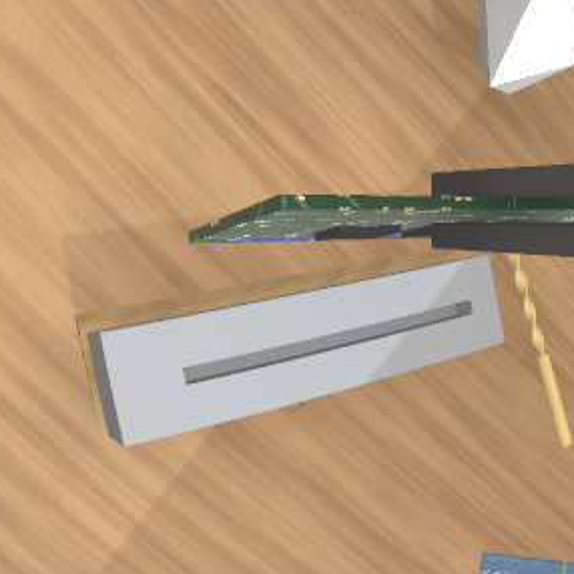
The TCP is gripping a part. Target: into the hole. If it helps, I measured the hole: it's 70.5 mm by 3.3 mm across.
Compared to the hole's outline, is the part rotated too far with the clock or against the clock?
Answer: with
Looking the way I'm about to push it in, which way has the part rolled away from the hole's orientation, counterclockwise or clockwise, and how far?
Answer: Clockwise, 7°.
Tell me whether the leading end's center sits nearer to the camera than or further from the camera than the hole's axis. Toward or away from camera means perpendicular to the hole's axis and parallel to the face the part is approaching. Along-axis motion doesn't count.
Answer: nearer
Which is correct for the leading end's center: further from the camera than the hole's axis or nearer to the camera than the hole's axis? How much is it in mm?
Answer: 10 mm nearer
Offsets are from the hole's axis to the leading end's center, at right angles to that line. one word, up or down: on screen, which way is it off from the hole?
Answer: up
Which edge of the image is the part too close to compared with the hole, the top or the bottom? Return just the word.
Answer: top
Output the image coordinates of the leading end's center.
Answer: (399, 233)
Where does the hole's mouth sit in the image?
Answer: (342, 339)
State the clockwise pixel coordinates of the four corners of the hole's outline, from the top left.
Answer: (182, 368), (470, 299), (473, 313), (186, 385)
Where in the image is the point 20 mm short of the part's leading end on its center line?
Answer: (478, 215)
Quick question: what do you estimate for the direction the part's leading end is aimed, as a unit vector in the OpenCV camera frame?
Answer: [-0.54, 0.15, 0.83]
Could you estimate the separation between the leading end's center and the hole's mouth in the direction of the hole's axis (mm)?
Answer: 41
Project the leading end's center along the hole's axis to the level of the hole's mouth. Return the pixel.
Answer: (290, 258)
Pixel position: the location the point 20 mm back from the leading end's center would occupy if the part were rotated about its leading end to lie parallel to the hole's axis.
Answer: (478, 215)
